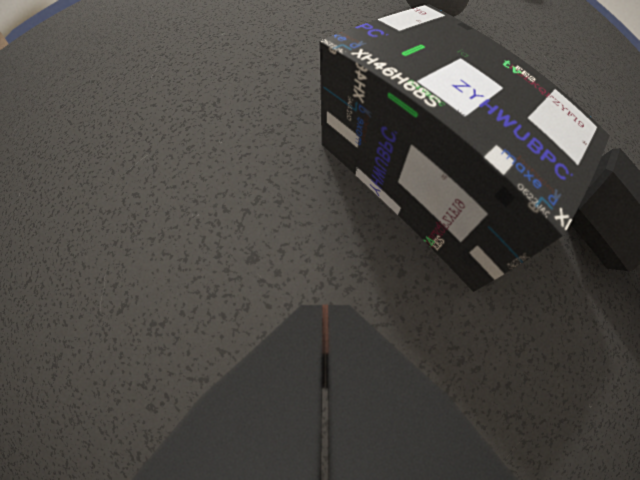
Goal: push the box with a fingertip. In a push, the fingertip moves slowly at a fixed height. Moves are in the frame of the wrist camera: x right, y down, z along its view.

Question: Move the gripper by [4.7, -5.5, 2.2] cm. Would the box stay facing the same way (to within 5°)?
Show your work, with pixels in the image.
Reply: The push goes from [325, 320] to [441, 164].
In the image, it goes mostly up.
The center of mass is at [459, 133]. Projected to the push's height, it's at [455, 140].
The push's line passes through the center of mass.
Pushing up, through the center of mass, slides it with almost no turn.
Answer: Yes
